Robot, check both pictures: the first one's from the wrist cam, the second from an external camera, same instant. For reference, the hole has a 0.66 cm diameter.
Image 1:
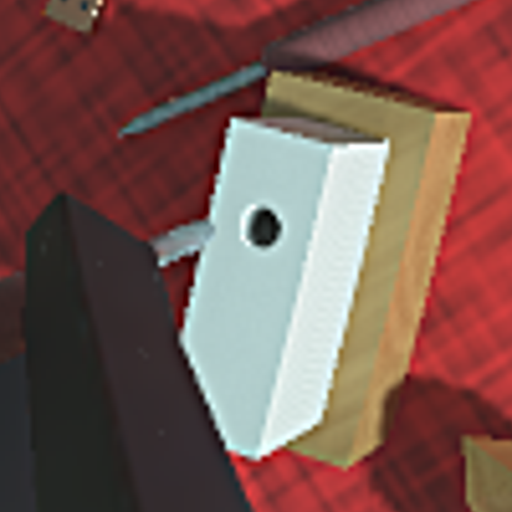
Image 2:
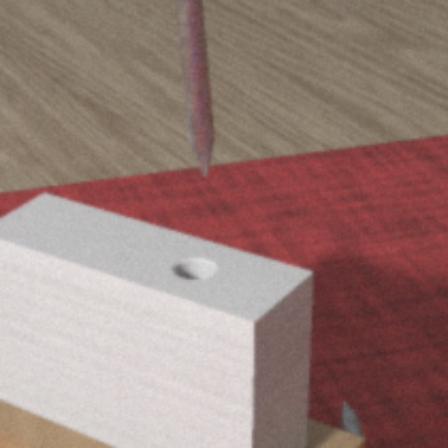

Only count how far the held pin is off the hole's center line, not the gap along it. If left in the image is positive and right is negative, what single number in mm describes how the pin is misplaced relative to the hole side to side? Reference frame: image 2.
-2 mm
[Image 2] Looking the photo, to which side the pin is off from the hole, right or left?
Right
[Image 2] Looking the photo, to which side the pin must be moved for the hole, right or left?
Left
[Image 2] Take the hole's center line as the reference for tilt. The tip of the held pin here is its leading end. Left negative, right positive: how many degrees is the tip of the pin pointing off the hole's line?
5°
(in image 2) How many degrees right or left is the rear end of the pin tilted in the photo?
5° left.
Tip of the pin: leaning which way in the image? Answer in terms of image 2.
Right
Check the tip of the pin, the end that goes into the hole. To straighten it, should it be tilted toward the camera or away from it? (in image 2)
Toward the camera
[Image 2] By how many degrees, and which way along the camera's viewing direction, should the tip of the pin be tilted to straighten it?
3° toward the camera
